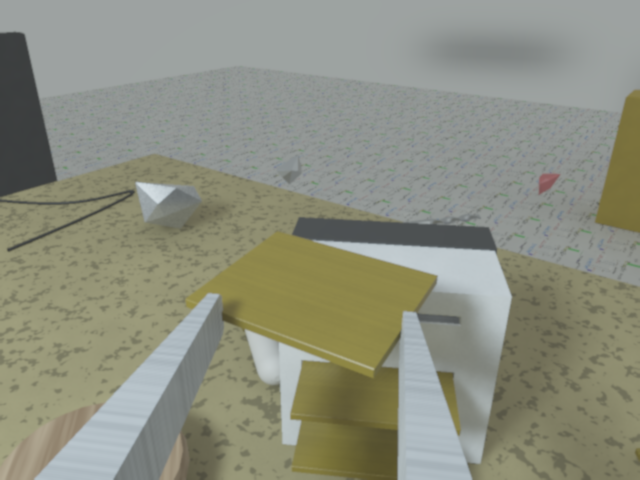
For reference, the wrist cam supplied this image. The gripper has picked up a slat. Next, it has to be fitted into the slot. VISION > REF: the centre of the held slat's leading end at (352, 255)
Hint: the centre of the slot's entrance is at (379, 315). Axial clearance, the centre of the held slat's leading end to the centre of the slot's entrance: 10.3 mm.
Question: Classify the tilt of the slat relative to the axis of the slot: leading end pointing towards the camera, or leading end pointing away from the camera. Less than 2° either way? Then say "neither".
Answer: towards

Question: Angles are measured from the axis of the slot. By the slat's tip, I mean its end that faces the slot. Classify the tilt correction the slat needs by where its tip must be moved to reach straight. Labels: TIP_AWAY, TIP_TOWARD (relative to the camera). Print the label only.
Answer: TIP_AWAY

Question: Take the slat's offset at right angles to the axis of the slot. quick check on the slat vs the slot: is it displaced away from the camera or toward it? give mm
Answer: toward the camera, 28 mm

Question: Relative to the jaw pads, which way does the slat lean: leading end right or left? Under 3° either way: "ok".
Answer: right

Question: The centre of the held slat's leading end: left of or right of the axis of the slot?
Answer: left

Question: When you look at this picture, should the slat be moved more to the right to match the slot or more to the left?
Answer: right

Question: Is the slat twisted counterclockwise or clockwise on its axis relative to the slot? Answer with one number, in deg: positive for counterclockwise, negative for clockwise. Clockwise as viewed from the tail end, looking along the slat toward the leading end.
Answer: -1
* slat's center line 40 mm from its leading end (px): (282, 324)
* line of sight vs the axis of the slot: 34°
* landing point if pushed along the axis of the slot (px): (354, 240)
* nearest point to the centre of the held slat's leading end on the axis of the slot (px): (378, 332)
